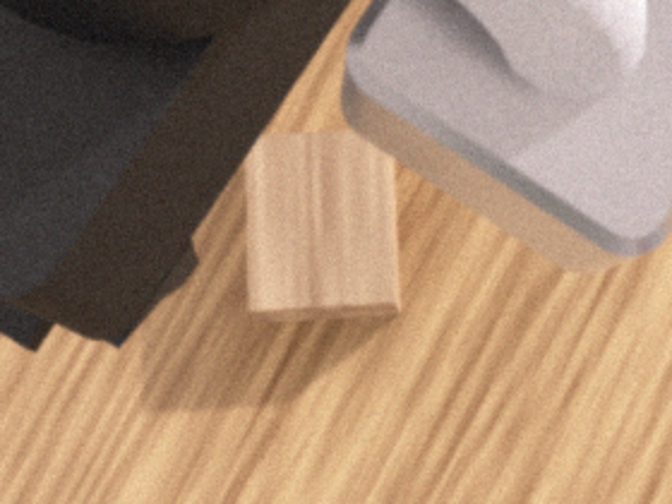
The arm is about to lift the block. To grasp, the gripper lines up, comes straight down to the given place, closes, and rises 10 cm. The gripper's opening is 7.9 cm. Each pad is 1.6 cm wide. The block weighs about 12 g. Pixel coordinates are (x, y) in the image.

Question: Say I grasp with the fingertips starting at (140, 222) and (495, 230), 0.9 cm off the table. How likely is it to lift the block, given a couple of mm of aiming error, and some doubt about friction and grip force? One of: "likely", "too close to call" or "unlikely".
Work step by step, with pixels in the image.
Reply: Way in: clear.
The fingers overlap it by 0.7 cm from their tips.
Width at the pads: 3.2 cm
Once gripped, the pads press on it head-on.
Weight: about 12 g
Center of mass: (324, 226), 0.0 cm horizontally from the middle of where it's gripped
The pads can hold that.
Answer: likely
